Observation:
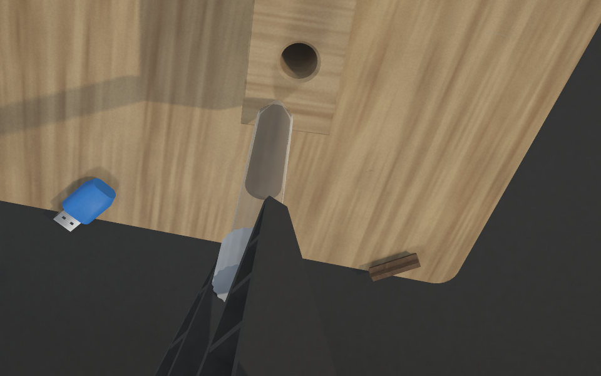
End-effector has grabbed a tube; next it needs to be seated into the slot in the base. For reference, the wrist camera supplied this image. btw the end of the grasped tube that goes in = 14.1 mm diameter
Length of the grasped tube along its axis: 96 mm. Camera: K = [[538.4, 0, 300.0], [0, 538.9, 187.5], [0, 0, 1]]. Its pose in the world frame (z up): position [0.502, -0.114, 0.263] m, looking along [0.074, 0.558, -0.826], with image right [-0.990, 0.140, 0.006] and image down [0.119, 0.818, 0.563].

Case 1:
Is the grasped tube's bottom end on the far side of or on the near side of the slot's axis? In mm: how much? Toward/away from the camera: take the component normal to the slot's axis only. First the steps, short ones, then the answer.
Tip at (277, 103), slot at (298, 62)
Gap along the axis ≈ 1.6 mm
Pushed straight in, it lands at (277, 101)
Its miss has a component of 40.2 px to the far side
Scale that way ≈ 2.36 px/mm
Offset = 40.2 / 2.36 = 17.0 mm
Answer: 17.0 mm to the far side

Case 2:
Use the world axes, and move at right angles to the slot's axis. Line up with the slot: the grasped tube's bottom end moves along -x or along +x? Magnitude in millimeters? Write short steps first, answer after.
Move right ≈ 7.8 mm, along [-0.98, 0.18, 0.00]
Move to the far side ≈ -17.0 mm, along [0.18, 0.98, 0.00]
x: 7.8 × -0.98 + -17.0 × 0.18 = -10.7 mm
Answer: 10.7 mm -x

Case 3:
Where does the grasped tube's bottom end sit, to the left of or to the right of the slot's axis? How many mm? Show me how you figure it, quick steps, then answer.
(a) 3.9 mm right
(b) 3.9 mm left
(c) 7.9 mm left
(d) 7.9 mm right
Tip at (277, 103), slot at (298, 62)
Gap along the axis ≈ 1.6 mm
Pushed straight in, it lands at (277, 101)
Its miss has a component of 19.8 px left
Scale that way ≈ 2.52 px/mm
Offset = 19.8 / 2.52 = 7.9 mm
Answer: c

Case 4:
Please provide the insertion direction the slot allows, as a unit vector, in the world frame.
[0.00, 0.00, -1.00]

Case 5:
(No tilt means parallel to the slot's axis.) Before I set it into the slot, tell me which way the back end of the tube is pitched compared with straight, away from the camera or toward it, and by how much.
Away from the camera by 4°

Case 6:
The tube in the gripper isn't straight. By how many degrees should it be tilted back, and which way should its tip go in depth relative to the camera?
4°, tip away from the camera

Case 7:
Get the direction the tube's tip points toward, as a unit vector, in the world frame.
[-0.07, -0.07, -1.00]
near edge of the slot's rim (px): (299, 44)
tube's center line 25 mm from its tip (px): (271, 137)
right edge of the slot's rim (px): (317, 63)
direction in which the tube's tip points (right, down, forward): [0.06, -0.62, 0.78]
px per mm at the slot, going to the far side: 2.5
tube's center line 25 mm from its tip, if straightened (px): (275, 133)
